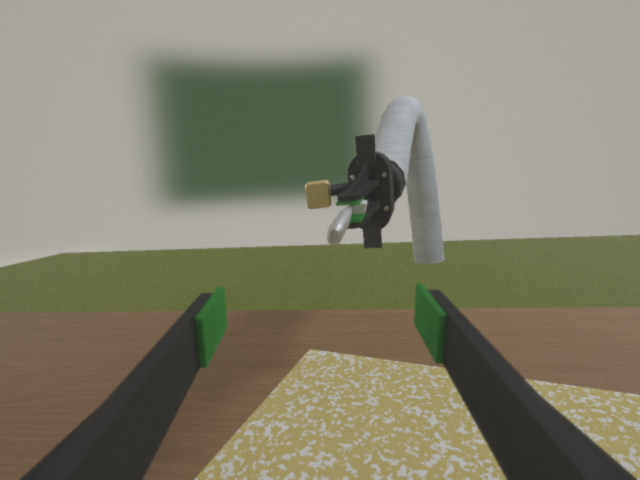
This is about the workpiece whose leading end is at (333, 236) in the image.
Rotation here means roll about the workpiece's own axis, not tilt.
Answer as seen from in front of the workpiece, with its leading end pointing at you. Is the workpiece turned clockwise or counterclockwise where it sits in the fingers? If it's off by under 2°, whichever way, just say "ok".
Clockwise

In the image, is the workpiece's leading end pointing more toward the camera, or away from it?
Toward

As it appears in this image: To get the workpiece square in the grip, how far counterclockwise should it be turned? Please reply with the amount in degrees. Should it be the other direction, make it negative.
15.7

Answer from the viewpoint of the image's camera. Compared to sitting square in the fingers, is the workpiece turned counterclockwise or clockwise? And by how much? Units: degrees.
Clockwise, 15.7°
